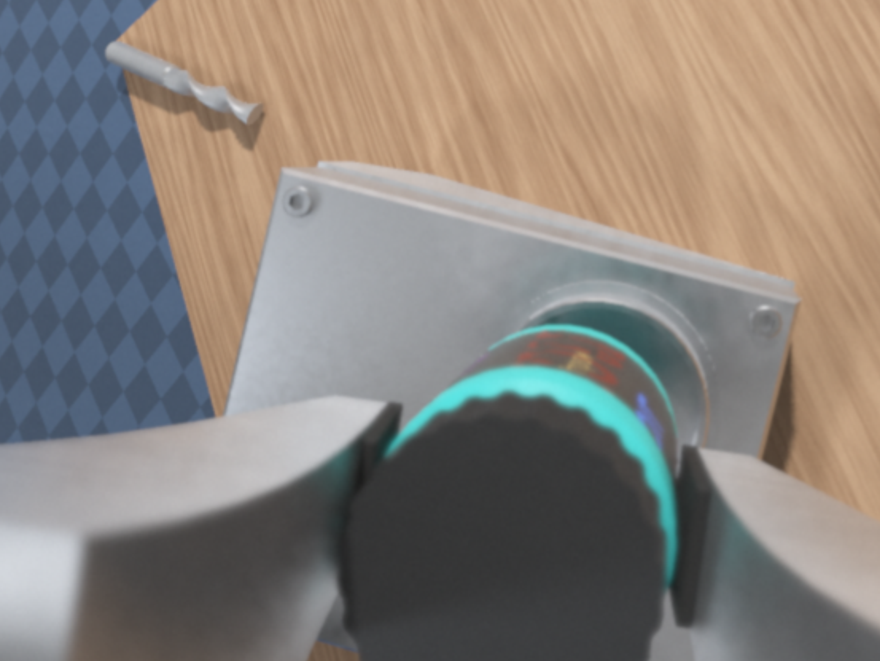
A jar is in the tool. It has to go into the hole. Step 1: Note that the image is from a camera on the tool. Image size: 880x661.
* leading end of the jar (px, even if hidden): [561, 438]
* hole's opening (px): [595, 411]
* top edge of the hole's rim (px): [595, 307]
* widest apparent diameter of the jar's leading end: 206 px
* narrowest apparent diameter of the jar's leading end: 199 px
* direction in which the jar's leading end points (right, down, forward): [0.10, 0.00, 0.99]
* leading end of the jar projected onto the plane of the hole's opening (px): [578, 402]
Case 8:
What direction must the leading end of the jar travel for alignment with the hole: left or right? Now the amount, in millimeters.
right, 3 mm
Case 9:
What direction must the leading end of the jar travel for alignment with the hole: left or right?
right
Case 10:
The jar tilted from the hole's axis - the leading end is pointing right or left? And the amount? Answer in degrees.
0°
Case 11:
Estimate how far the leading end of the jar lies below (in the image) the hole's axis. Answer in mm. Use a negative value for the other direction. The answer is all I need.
-2
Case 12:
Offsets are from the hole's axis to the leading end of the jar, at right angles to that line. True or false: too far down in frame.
False
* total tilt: 0°
